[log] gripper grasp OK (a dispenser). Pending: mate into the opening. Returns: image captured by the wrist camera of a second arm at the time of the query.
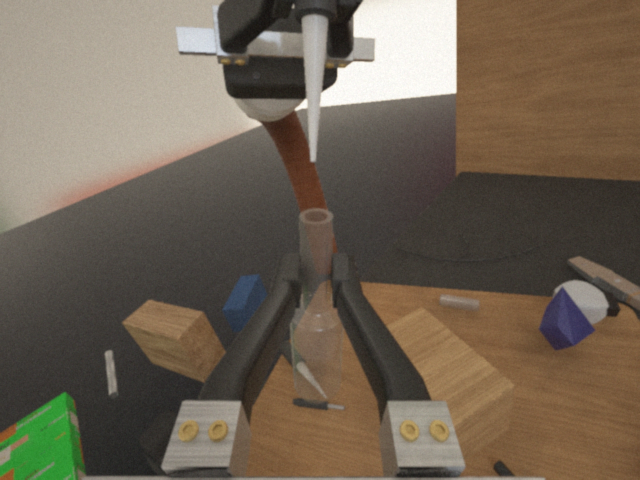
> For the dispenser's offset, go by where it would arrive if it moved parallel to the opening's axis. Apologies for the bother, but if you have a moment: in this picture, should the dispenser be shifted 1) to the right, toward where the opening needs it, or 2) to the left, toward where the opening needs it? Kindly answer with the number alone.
1
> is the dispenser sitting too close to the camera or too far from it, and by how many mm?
too far from the camera, 4.8 mm
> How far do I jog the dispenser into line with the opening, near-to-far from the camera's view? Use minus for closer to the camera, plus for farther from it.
-4.8 mm
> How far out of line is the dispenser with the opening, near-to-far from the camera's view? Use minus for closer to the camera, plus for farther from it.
+4.8 mm
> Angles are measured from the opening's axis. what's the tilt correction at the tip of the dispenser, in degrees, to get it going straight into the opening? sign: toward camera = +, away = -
-18°
